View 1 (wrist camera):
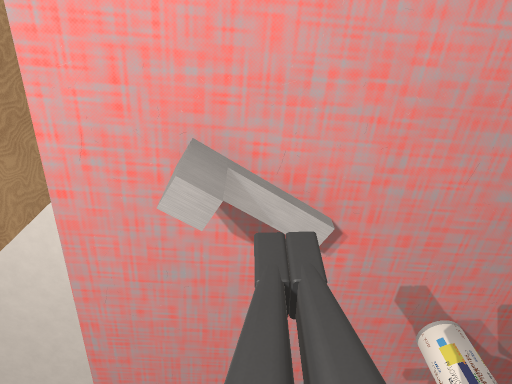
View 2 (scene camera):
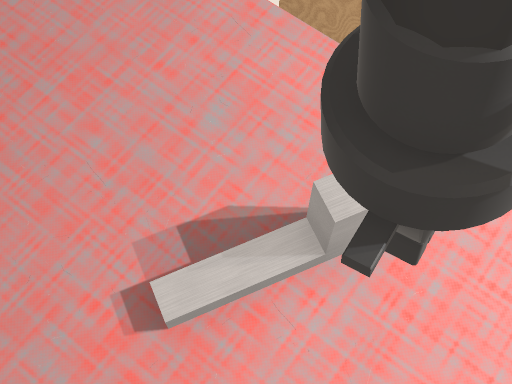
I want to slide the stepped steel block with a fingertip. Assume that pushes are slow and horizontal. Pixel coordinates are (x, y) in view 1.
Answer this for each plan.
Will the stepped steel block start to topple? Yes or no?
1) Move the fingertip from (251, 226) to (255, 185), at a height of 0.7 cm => No
